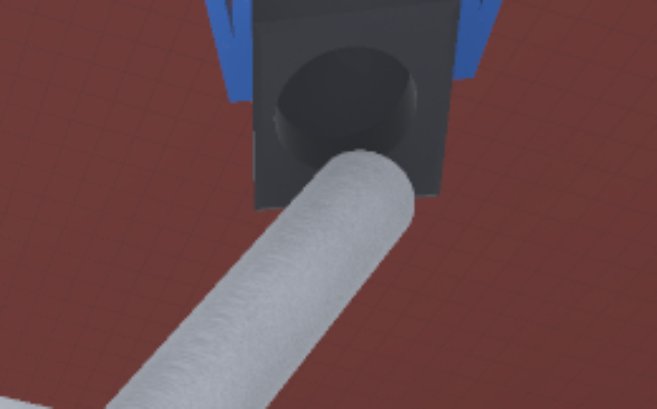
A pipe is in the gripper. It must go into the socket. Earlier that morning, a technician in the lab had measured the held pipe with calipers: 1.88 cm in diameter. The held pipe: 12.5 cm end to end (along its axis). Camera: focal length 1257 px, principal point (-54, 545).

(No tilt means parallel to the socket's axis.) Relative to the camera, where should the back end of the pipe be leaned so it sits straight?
Away from the camera
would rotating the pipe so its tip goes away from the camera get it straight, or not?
no
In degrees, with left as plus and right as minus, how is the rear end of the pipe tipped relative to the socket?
+25°
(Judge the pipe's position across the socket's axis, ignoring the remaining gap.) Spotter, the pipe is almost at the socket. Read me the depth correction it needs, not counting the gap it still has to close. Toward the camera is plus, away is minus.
+15.8 mm
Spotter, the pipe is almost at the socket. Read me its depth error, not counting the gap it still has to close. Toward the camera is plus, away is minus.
-15.8 mm
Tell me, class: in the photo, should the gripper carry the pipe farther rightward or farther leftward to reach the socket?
It should carry it farther leftward.
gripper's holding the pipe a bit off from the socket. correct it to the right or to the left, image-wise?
to the left
